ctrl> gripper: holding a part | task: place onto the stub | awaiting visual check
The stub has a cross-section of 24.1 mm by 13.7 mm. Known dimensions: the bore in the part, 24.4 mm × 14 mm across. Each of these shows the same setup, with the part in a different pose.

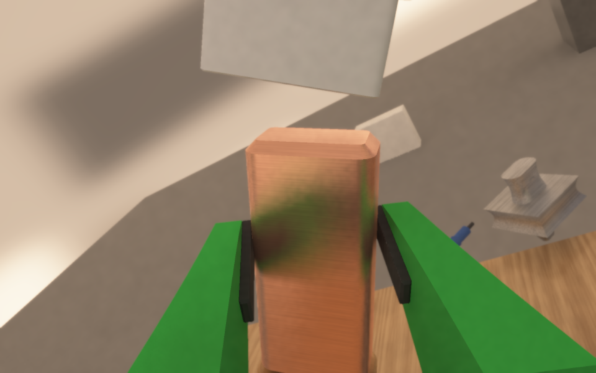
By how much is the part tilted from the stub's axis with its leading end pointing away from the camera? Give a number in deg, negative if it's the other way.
-0.6

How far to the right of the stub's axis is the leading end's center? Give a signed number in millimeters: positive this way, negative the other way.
-3.1

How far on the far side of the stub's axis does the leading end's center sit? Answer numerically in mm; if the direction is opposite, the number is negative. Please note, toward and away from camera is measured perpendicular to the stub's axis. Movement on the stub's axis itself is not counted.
11.4

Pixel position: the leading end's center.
x=295, y=77

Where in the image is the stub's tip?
x=313, y=135

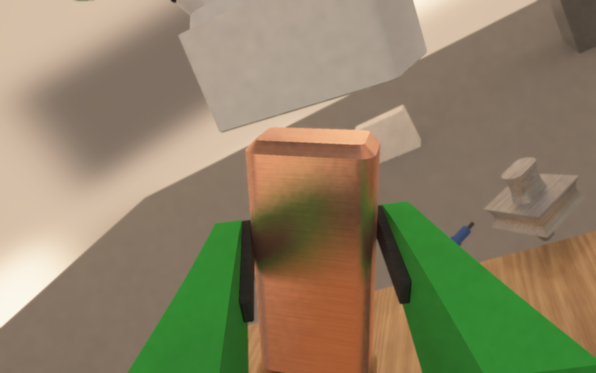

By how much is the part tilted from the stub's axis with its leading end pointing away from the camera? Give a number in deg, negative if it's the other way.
-3.6

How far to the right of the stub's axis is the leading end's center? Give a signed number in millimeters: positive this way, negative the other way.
1.9

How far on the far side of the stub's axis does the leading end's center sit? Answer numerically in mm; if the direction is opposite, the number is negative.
-2.0

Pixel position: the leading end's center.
x=323, y=92

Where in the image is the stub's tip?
x=313, y=135

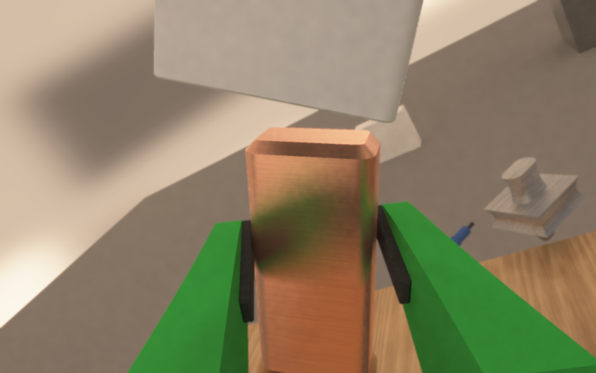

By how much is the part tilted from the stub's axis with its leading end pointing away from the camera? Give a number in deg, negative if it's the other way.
1.5

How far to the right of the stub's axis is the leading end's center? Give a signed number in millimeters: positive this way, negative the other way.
-3.8

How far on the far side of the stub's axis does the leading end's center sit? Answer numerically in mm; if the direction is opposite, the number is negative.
-12.7

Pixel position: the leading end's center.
x=288, y=86

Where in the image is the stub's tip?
x=313, y=135

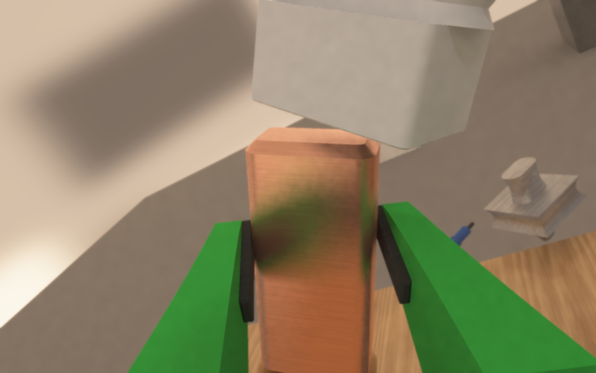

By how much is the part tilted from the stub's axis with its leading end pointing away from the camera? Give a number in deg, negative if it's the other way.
0.8

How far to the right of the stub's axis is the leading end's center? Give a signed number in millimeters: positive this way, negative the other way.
7.7

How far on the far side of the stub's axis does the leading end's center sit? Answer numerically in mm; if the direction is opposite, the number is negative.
-0.1

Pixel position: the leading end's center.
x=355, y=114

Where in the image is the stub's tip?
x=313, y=135

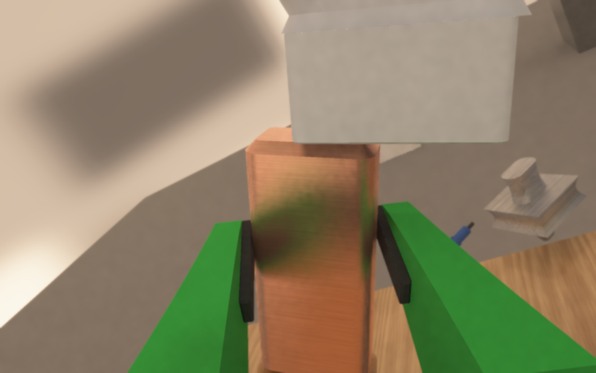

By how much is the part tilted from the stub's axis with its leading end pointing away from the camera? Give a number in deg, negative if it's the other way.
-2.2

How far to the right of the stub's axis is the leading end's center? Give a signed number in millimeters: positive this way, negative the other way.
15.2

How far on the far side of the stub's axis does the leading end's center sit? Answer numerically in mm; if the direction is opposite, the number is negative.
-1.9

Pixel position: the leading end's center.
x=398, y=128

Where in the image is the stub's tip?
x=313, y=135

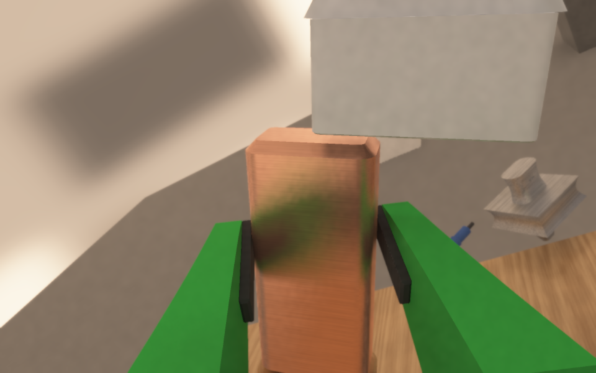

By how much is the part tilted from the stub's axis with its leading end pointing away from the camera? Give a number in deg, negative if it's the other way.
0.0

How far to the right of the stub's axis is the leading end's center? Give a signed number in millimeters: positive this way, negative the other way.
18.6

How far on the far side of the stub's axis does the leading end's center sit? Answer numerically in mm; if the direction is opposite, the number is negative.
-2.5

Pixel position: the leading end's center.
x=418, y=121

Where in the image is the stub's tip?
x=313, y=135
